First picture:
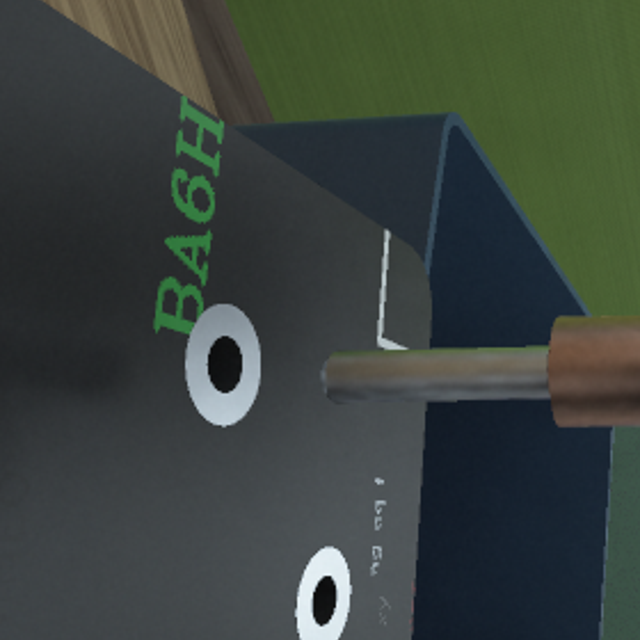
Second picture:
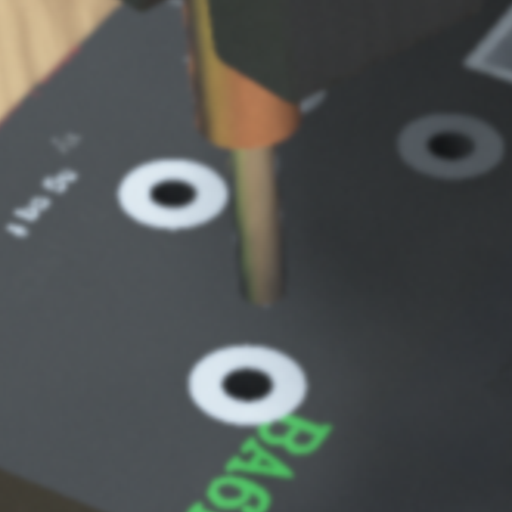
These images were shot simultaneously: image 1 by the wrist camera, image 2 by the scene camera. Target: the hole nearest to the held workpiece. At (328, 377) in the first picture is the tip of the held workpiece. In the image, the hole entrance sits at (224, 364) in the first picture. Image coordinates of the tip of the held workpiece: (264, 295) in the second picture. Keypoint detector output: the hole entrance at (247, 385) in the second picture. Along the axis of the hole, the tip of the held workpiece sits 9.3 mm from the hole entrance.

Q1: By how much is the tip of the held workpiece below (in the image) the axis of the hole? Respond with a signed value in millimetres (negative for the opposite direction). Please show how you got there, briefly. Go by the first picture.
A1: Leading end at (328, 377), hole at (224, 364)
Gap along the axis ≈ 9.3 mm
Pushed straight in, it lands at (218, 380)
Its miss has a component of 15.3 px down in the image
Scale that way ≈ 12.66 px/mm
Offset = 15.3 / 12.66 = 1.2 mm
So: 1.2

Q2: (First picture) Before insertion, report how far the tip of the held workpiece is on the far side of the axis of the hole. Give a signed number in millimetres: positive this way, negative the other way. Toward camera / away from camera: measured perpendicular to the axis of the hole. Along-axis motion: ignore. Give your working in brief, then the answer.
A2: The first picture: leading end at (328, 377), hole at (224, 364)
The second picture: leading end at (264, 295), hole at (247, 385)
Let g be the gap along the axis, d the offset away from the first picture's camera, and s the offset downward in the first picture
s ≈ 1.2 mm
In the first picture it looks 7.2 mm out along the axis: 0.83 g + 0.56 d = 7.2
In the second picture it looks 1.2 mm across the axis (right is positive): -0.95 d + 0.31 s = 1.2
Solving: g = 9.3 mm, d = -0.9 mm
So: -0.9

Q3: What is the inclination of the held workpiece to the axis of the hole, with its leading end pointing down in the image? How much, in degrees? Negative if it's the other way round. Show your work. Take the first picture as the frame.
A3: Leading end at (328, 377)
20 mm back along its center line: (585, 371)
If it were straight, that would be at (580, 371)
The difference has a component of 0.2 px down in the image
At about 13.24 px/mm, that's 0.2 / 13.24 = 0.0 mm
Its rear end leans asin(0.0 / 20) = 0° that way
So: 0

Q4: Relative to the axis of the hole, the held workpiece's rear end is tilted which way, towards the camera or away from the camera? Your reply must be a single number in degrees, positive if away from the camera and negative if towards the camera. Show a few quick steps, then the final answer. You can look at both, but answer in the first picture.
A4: If it were straight, the held workpiece would be seen about 61° from end-on
It's seen about 67° from end-on
Its rear end leans 67 - 61 = 6° away from the camera, so its leading end points towards the camera
So: 6

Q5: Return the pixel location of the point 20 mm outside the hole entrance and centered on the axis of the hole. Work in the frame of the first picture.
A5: (465, 358)

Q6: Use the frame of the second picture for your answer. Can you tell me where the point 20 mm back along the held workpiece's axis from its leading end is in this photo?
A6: (246, 96)

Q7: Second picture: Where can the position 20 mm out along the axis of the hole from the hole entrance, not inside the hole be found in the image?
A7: (252, 200)

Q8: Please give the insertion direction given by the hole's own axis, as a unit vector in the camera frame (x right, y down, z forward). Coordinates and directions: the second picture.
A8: [0.02, 0.75, 0.67]

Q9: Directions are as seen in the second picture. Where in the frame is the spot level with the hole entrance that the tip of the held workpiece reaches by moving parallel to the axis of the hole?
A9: (261, 378)

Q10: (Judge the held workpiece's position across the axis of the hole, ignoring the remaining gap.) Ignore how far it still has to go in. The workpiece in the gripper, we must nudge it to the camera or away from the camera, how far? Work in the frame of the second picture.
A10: To the camera, 0.9 mm.
